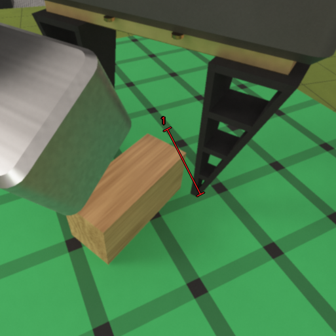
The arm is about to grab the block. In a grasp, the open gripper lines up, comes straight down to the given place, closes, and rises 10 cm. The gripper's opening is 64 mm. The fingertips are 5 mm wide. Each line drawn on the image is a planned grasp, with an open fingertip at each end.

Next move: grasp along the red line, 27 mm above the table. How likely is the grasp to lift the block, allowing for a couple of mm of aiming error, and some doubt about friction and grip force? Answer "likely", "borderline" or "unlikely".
unlikely
